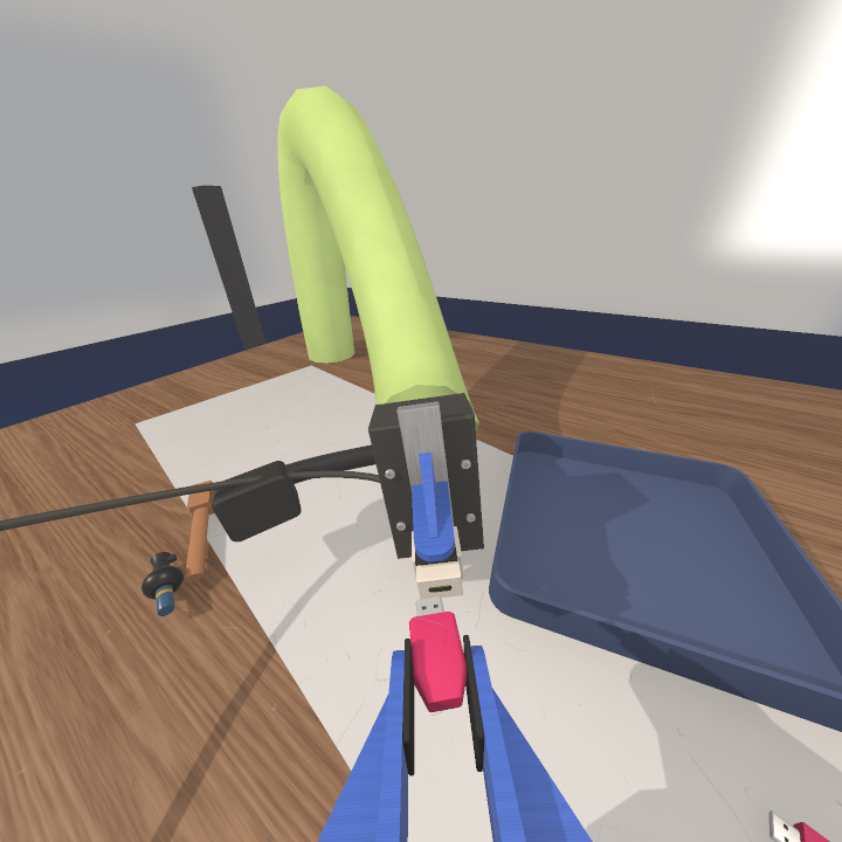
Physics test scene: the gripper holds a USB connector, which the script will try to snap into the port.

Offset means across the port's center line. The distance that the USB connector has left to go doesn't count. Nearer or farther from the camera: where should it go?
farther

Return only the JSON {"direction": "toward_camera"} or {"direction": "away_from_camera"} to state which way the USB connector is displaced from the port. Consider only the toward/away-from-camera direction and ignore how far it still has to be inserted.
{"direction": "toward_camera"}

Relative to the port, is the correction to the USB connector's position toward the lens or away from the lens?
Away from the lens

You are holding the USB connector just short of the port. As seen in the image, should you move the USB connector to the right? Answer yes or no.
Yes

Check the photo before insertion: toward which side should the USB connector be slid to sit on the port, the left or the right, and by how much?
The right, 4 mm

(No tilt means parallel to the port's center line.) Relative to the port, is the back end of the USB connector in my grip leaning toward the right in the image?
Yes

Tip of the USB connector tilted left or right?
Left

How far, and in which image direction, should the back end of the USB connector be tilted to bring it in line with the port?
6° to the left
